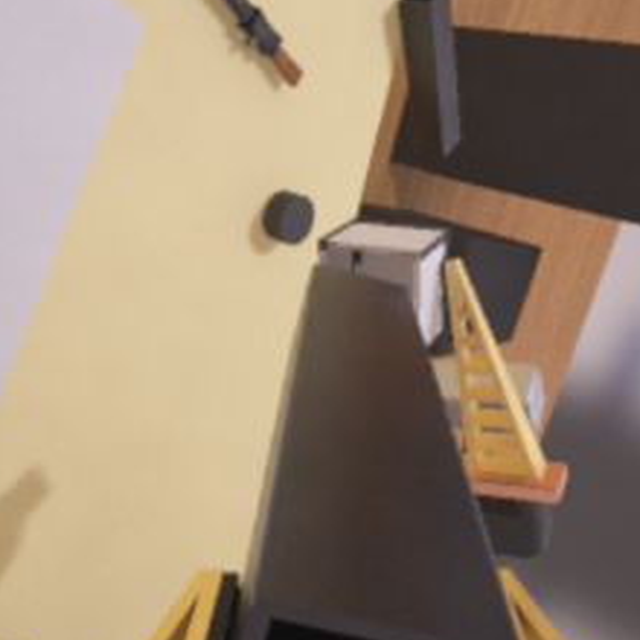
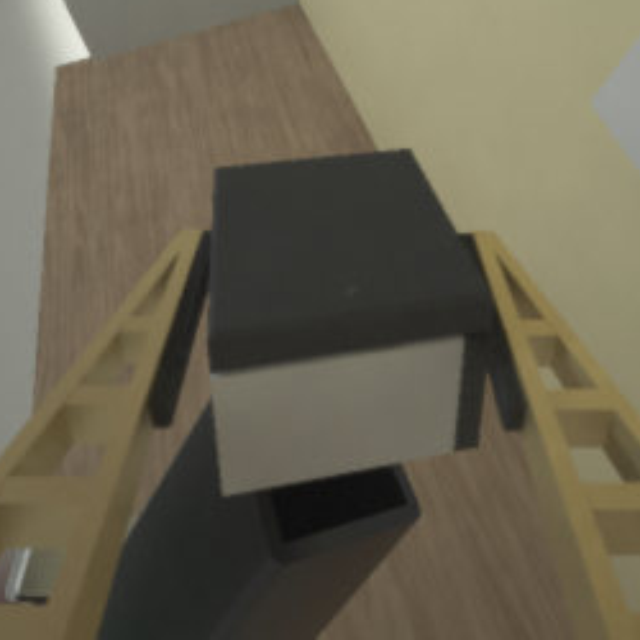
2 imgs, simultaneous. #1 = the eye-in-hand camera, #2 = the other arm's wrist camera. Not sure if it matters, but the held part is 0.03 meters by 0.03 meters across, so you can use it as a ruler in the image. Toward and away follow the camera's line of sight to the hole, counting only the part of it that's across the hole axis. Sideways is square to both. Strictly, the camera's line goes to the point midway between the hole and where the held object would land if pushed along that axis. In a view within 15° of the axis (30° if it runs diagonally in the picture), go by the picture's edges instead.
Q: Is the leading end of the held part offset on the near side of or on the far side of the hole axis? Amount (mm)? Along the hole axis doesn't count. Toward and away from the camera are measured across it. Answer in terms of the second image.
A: near side, 0.5 mm
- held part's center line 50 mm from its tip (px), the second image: (210, 593)
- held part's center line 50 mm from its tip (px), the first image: (350, 395)
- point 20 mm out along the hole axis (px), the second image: (333, 441)
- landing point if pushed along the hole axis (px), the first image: (374, 299)
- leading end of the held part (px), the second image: (320, 438)
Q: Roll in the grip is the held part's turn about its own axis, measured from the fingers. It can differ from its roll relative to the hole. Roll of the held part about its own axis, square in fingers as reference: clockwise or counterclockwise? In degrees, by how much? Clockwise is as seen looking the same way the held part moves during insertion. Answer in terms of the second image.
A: clockwise, 16.4°
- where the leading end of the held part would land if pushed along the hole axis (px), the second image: (319, 359)
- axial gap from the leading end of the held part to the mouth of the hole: 18.7 mm
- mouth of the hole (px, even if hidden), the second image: (332, 357)
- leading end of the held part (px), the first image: (348, 321)
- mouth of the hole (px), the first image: (367, 297)
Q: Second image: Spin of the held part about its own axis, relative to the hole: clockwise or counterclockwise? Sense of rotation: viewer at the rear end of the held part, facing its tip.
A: clockwise
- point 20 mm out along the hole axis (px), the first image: (339, 321)
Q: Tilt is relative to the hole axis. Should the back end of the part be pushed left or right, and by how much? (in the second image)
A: Right, 27.1°
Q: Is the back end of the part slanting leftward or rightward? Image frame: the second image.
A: It slants leftward.
